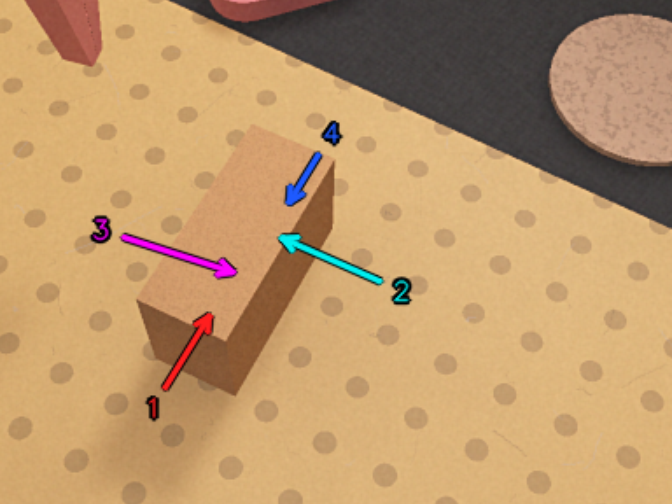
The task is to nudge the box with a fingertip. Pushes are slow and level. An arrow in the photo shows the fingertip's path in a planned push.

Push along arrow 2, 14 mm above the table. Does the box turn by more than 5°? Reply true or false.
true
